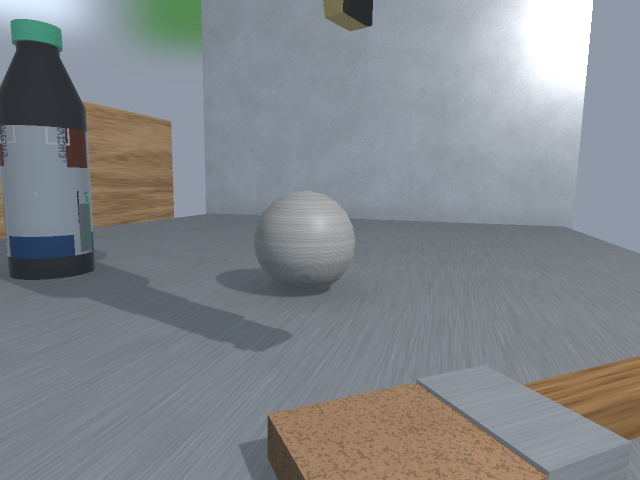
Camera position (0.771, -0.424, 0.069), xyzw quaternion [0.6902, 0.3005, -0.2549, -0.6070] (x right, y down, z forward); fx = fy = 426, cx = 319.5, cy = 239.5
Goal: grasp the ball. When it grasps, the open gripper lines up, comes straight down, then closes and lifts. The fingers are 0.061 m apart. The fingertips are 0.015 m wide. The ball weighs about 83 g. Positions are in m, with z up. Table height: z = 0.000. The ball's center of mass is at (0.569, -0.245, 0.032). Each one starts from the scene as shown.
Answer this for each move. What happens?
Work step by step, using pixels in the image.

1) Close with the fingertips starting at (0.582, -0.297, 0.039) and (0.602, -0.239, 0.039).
Open fingertips: (246, 239) and (348, 235)
Their height above the table: 0.039 m
Way in: a finger hits the ball at (343, 218).
Answer: A finger hits the ball on the way in.

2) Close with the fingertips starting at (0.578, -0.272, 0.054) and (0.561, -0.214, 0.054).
Open fingertips: (278, 209) and (329, 205)
Their height above the table: 0.054 m
Way in: clear.
The fingers overlap it by 0.010 m from their tips.
They meet a corner or a slope.
That's too steep for friction to hold.
Answer: It slips out of the fingers as they lift.
